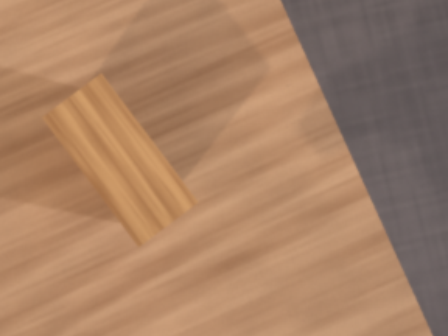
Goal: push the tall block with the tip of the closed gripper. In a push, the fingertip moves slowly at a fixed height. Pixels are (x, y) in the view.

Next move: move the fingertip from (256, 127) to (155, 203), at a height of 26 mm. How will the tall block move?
It slides, and turns clockwise by about 35° (seen from above).
